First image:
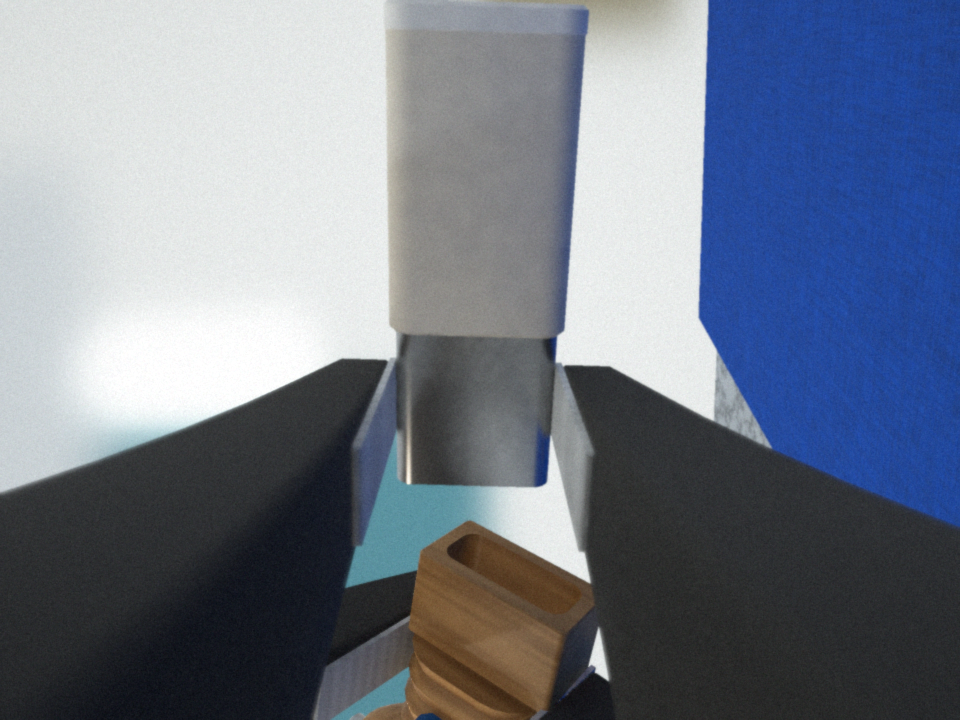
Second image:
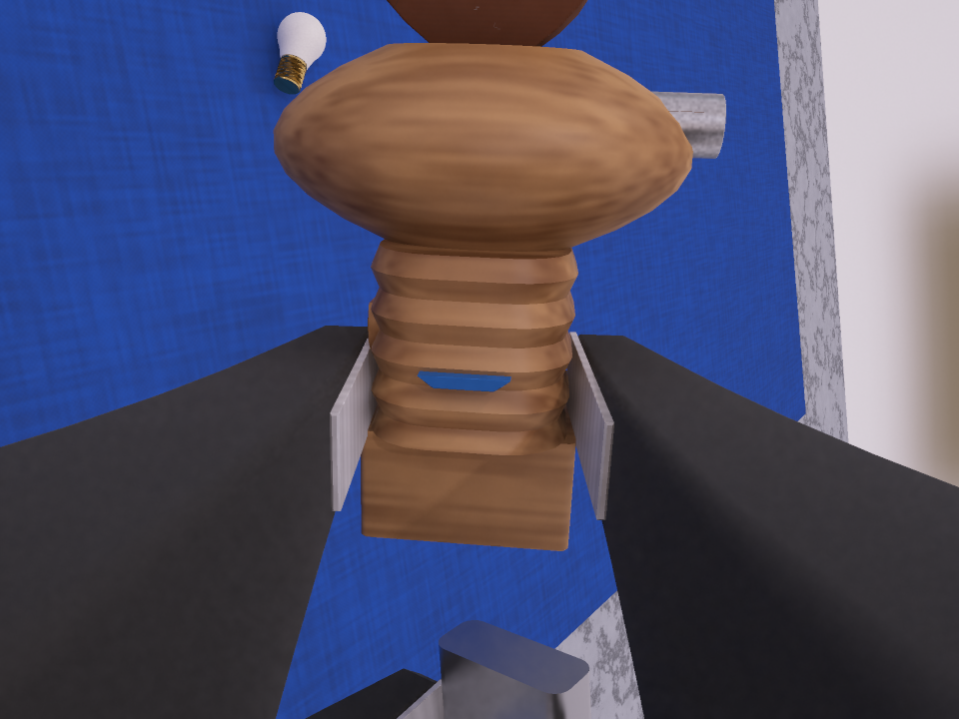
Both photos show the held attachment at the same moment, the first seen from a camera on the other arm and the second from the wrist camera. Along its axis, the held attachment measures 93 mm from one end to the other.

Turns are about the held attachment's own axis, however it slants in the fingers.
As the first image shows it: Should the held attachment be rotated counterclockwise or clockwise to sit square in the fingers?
Clockwise

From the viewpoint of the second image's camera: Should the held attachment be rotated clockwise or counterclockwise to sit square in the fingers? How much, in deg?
Counterclockwise, 5°

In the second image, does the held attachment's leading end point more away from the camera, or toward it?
Away

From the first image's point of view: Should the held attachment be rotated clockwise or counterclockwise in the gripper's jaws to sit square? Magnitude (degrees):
Clockwise, 5°

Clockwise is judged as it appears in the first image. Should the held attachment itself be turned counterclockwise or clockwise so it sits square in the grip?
Clockwise
